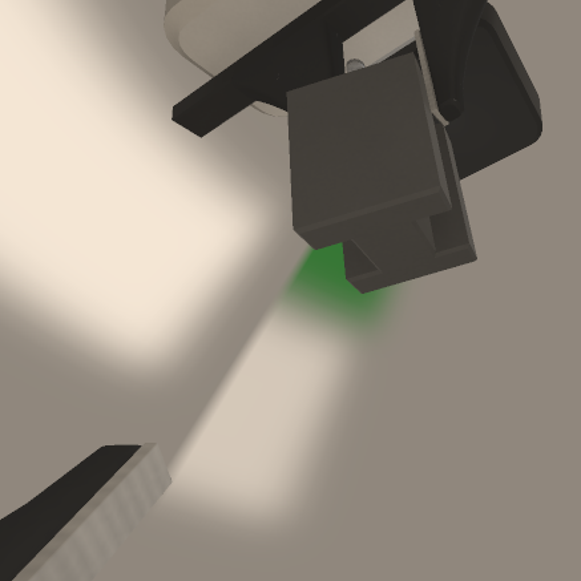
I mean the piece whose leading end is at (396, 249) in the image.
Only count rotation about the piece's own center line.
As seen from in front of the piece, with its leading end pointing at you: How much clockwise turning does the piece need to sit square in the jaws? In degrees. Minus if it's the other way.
-16.0
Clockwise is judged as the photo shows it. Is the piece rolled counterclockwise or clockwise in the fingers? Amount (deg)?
clockwise, 16.0 degrees
